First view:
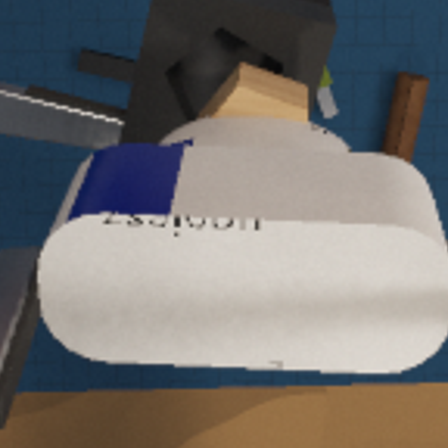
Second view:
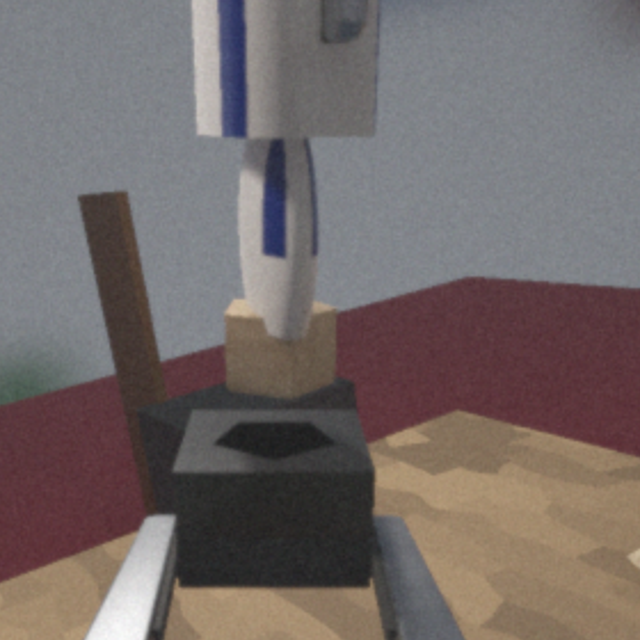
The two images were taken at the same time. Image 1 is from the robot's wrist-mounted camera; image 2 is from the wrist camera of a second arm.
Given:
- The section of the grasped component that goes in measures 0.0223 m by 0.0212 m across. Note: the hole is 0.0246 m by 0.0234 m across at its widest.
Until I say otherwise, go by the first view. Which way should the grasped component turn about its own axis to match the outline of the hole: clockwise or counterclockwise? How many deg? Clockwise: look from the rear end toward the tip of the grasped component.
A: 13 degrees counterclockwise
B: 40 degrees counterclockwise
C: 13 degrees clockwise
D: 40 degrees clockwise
C
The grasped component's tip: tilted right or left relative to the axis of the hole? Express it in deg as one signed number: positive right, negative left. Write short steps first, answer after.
Tip at (257, 114)
50 mm back along its center line: (250, 224)
If it were straight, that would be at (261, 229)
The difference has a component of 11.3 px left
At about 6.31 px/mm, that's 11.3 / 6.31 = 1.8 mm
Its rear end leans asin(1.8 / 50) = 2° that way, so its tip points right
Answer: 2
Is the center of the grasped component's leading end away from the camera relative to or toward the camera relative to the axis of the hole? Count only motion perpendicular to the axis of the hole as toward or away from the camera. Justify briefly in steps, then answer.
The first view: tip at (257, 114), hole at (225, 86)
The second view: tip at (277, 382), hole at (274, 437)
Let g be the gap along the axis, d the offset away from the first view's camera, and s the offset to the right in the first view
s ≈ 6.5 mm
In the first view it looks 5.2 mm out along the axis: 0.34 g + 0.94 d - 0.04 s = 5.2
In the second view it looks 11.3 mm out along the axis: 0.95 g + 0.08 d + 0.31 s = 11.3
Solving: g = 9.6 mm, d = 2.3 mm
Answer: away
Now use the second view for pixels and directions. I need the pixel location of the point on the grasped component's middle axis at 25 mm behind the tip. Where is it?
(276, 258)
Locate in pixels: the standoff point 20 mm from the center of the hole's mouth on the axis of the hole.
(274, 339)
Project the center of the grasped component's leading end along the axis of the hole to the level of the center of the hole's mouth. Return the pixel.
(277, 426)
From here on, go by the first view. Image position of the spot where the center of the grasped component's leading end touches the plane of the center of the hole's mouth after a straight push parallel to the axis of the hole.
(257, 97)
